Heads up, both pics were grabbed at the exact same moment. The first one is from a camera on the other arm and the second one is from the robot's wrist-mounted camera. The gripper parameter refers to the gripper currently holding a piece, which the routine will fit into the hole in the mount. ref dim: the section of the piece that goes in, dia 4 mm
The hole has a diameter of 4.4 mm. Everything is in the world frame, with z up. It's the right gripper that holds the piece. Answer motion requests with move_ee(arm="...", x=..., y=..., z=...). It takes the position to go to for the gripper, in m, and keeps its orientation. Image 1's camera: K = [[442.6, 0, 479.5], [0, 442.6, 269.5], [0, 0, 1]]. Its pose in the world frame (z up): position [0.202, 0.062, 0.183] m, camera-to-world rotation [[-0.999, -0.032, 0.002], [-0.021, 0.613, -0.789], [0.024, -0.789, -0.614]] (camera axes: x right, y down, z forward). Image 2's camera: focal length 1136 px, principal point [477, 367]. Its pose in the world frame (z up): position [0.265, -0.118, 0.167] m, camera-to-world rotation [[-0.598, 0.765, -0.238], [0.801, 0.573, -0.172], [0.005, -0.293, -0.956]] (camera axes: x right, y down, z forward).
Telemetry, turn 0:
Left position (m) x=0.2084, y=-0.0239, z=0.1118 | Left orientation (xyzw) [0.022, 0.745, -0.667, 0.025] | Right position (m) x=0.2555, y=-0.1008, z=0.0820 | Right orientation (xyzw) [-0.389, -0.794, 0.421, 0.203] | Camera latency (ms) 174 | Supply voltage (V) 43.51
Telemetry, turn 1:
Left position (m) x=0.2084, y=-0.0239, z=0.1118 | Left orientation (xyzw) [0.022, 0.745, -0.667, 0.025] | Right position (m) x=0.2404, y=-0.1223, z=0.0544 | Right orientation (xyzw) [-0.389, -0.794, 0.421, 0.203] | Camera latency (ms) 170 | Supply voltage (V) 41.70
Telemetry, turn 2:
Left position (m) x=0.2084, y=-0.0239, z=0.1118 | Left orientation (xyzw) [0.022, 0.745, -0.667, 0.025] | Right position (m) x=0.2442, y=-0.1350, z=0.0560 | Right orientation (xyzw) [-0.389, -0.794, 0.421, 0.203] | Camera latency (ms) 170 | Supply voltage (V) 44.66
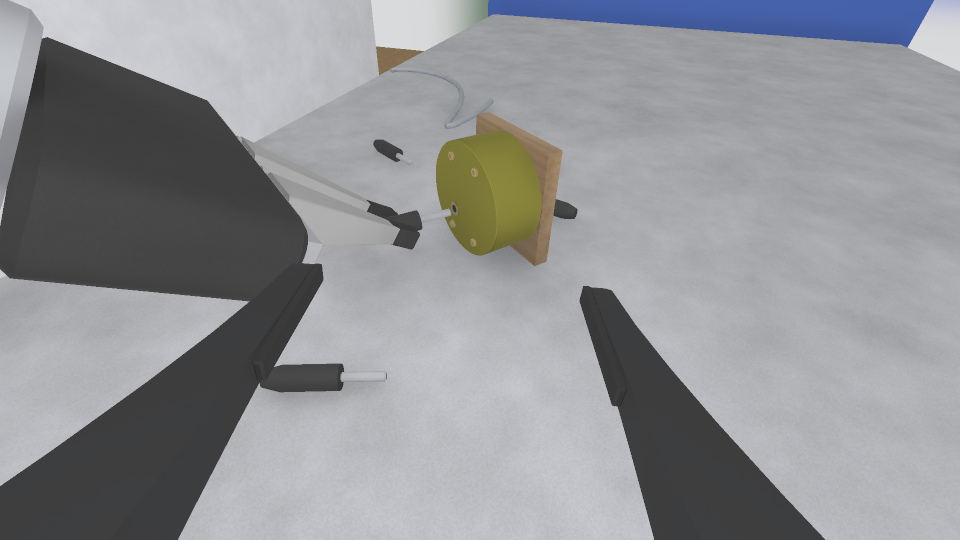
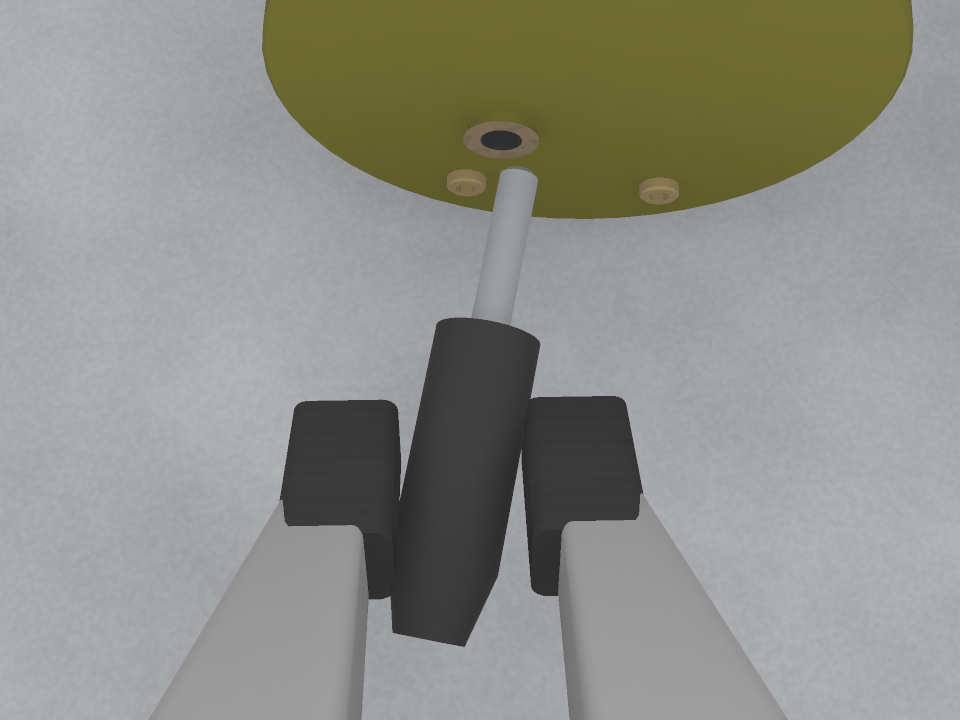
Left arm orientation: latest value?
[0.022, 0.745, -0.667, 0.025]
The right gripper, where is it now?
x=0.2442, y=-0.1350, z=0.0560
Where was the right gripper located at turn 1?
x=0.2404, y=-0.1223, z=0.0544
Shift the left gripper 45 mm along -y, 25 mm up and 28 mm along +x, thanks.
move_ee(arm="left", x=0.2364, y=-0.0689, z=0.1368)
